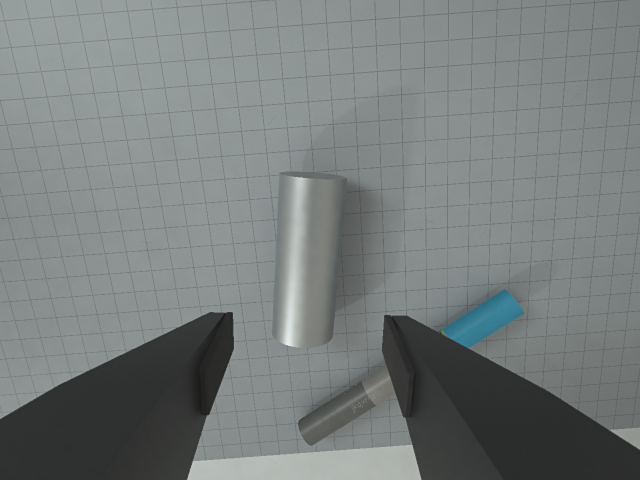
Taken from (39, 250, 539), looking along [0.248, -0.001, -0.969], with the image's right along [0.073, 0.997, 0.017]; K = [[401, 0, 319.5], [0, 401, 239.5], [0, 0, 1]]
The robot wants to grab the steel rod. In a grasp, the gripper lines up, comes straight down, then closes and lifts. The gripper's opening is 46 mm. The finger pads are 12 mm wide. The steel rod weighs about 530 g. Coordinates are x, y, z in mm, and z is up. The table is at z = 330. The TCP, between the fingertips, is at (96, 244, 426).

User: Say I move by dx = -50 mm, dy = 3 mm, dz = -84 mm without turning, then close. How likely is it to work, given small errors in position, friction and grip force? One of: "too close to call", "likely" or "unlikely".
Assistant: unlikely

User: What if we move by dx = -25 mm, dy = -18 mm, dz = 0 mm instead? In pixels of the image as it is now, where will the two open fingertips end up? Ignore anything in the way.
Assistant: (162, 256) and (319, 259)

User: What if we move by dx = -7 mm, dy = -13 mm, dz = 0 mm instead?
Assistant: (186, 311) and (338, 313)

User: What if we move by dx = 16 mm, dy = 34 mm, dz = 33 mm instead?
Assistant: (358, 445) and (550, 447)

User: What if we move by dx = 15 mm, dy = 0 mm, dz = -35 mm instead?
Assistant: (255, 324) and (369, 326)

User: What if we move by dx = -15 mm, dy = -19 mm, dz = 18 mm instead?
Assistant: (137, 314) and (318, 318)

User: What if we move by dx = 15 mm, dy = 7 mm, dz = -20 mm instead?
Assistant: (267, 341) and (392, 343)

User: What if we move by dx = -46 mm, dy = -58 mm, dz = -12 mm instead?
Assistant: (34, 189) and (184, 192)
